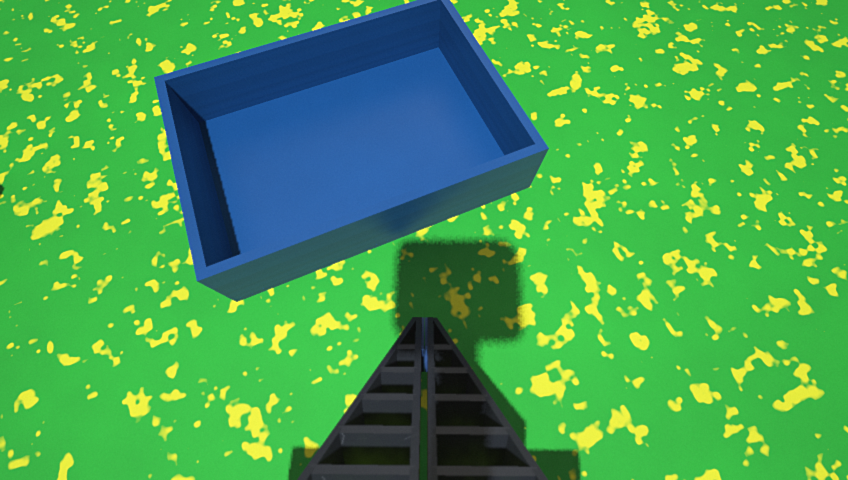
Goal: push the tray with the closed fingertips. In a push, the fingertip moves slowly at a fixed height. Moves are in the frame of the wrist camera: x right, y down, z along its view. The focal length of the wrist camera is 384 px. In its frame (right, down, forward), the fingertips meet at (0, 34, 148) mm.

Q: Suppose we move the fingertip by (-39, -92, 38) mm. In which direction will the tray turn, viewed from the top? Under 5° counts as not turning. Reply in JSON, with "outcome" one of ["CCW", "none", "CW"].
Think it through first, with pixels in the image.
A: The push goes from (424, 328) to (345, 119).
In the image, it goes mostly up.
The center of mass is at (351, 141).
The push's line passes through the center of mass.
Pushing up, through the center of mass, slides it with almost no turn.
Answer: {"outcome": "none"}

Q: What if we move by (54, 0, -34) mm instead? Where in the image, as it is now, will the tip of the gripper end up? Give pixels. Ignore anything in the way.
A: (606, 354)

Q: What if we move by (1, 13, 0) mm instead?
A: (427, 361)

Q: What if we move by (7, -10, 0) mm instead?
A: (442, 301)
